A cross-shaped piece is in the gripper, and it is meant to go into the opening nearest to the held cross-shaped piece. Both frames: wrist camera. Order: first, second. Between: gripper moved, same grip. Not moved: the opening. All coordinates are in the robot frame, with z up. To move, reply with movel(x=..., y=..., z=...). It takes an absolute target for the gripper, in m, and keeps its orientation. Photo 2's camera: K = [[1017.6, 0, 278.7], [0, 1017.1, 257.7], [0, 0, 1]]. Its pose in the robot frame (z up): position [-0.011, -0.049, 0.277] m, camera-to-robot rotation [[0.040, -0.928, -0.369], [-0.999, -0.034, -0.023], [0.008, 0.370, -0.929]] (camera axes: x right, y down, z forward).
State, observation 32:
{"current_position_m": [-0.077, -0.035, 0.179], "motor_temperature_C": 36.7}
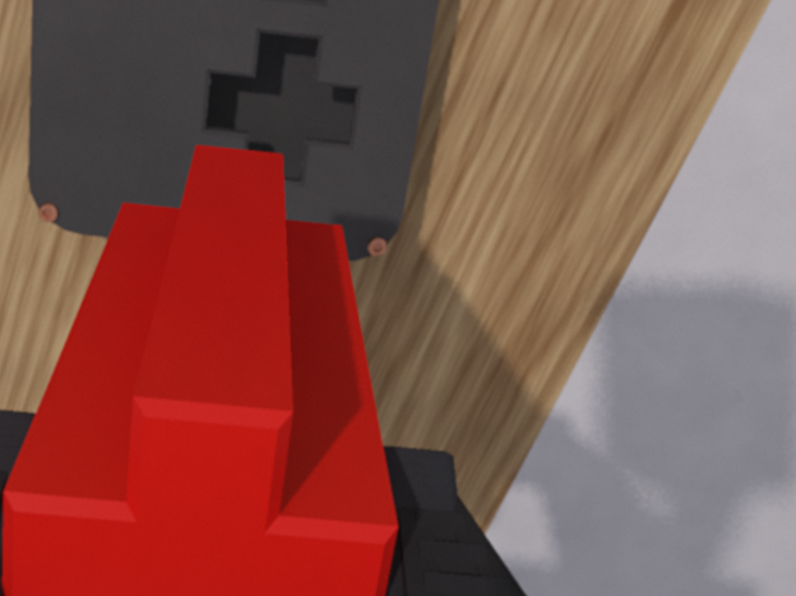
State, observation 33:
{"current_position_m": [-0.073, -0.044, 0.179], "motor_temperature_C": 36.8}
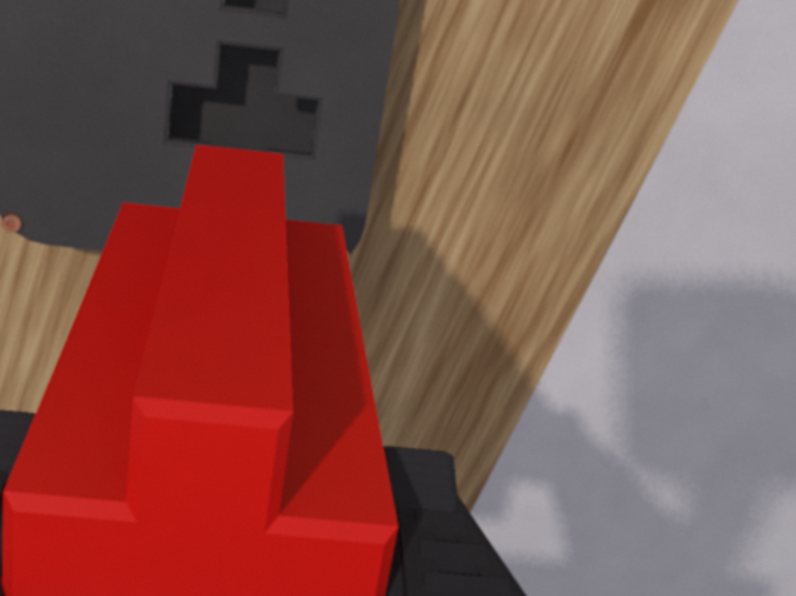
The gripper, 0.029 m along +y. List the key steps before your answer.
Now at [-0.073, -0.044, 0.179]
Move by [0.000, 0.029, 0.000]
x: -0.073 + 0.000 = -0.073
y: -0.044 + 0.029 = -0.015
z: 0.179 + 0.000 = 0.179
Final answer: movel(x=-0.073, y=-0.015, z=0.179)
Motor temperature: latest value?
36.8 C
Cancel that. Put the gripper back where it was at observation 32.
movel(x=-0.077, y=-0.035, z=0.179)
